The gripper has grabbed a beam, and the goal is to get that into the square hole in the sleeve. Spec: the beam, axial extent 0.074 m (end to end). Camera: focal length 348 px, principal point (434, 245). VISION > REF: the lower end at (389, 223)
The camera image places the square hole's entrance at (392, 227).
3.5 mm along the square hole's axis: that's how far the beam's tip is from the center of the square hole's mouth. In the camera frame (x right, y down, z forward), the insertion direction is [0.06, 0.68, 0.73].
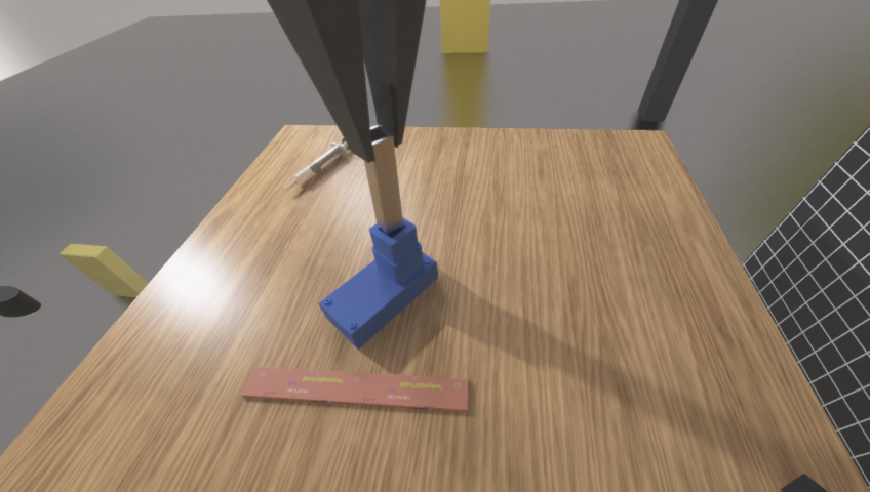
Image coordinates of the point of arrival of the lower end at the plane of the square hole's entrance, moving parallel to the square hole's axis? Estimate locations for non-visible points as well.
(390, 226)

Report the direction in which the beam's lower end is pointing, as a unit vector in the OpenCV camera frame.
[0.01, 0.64, 0.77]

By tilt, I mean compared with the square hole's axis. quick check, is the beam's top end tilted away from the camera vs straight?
no

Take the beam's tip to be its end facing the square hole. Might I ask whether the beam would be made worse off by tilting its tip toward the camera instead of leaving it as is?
No

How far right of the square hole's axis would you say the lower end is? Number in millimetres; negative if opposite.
-1.0

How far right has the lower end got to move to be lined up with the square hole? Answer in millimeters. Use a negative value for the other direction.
1.0

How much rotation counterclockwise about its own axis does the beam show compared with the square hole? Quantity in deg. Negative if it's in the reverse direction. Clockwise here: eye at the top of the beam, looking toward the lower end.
-10

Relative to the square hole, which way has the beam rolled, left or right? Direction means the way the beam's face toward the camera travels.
left

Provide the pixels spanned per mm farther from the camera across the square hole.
0.9

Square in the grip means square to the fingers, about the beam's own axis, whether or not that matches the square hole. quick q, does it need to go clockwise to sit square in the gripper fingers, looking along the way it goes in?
no

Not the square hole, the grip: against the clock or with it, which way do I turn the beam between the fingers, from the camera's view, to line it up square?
against

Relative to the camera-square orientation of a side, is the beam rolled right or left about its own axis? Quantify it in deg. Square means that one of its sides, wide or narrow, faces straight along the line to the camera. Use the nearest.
26° right

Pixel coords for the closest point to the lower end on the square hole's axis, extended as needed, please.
(391, 224)

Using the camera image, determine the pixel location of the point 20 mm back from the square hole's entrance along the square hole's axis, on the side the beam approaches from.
(387, 207)

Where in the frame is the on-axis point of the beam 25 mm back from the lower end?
(385, 197)
